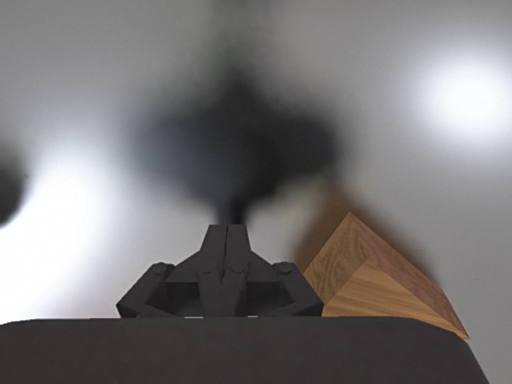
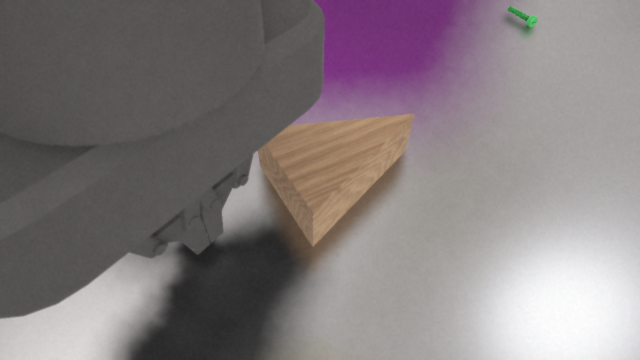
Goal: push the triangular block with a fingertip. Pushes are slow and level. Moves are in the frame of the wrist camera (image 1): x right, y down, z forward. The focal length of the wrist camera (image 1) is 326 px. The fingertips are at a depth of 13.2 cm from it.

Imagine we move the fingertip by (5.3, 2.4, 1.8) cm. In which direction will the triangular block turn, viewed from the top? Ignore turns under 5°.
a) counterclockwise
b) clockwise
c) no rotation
a
